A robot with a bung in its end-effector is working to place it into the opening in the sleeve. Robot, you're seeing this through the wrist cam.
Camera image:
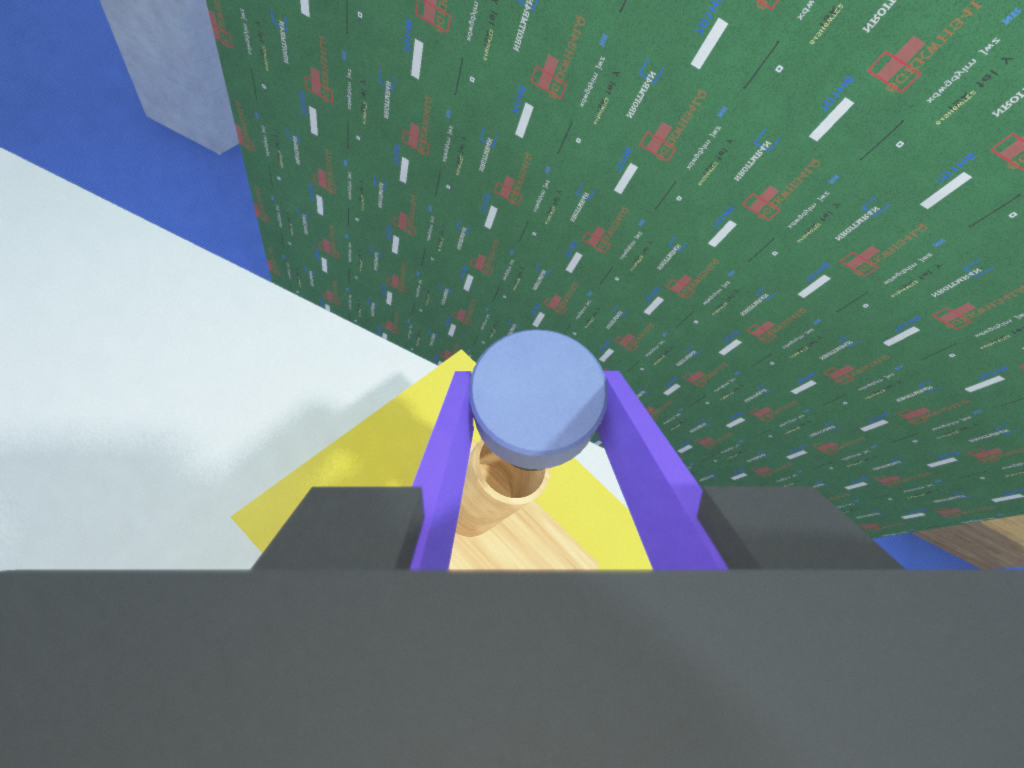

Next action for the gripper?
Tilt the bung's tail end 19° right and 5° up in the image, pivoting on its leading end. Shift the bung 1 mm left and 4 mm down in the image. Then slide it straight in.

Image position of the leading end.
(531, 437)

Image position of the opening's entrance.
(513, 462)

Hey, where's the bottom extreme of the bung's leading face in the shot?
(532, 471)

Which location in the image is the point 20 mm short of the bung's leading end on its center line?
(534, 416)

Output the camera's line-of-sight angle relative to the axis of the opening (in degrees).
27

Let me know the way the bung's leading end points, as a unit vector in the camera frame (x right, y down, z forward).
[0.00, 0.43, 0.90]

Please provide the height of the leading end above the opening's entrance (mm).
15

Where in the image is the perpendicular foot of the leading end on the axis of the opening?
(527, 448)

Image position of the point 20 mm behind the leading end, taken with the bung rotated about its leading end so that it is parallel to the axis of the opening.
(555, 412)

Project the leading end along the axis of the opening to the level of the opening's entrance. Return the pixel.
(516, 452)
